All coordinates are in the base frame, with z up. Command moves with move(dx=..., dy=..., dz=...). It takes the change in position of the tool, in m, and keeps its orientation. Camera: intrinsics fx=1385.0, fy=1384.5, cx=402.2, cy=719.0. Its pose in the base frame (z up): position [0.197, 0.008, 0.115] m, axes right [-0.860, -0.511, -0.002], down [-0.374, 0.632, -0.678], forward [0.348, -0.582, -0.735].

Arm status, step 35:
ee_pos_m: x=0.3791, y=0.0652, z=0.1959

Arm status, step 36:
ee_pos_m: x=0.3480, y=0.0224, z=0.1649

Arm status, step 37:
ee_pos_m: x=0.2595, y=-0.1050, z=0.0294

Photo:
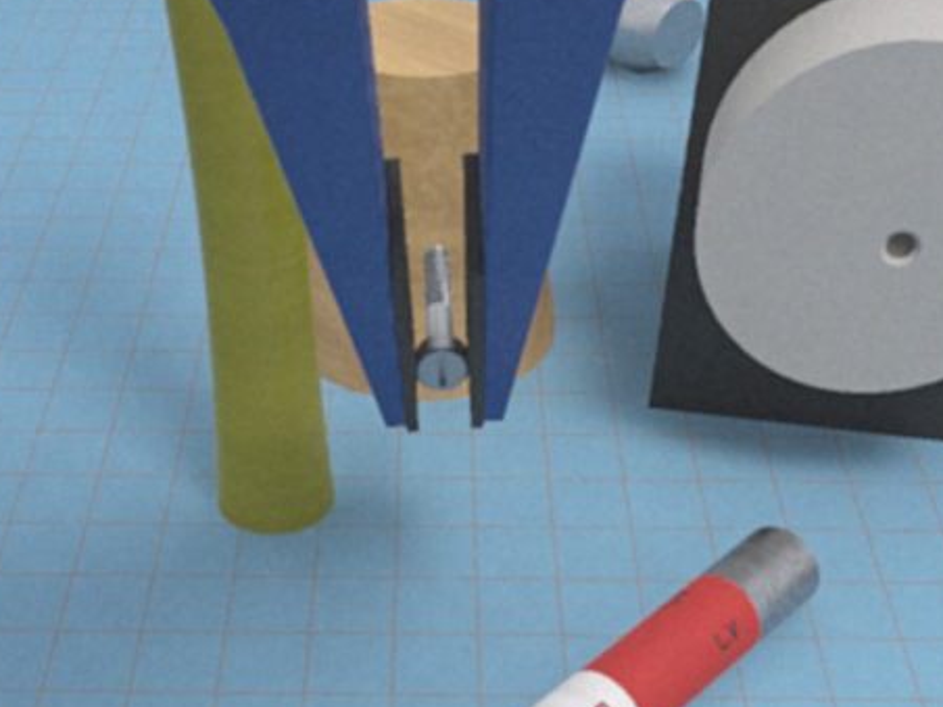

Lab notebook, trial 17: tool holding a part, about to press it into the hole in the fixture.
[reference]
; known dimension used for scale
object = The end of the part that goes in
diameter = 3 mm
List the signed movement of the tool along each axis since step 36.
x=-0.0885, y=-0.1274, z=-0.1355
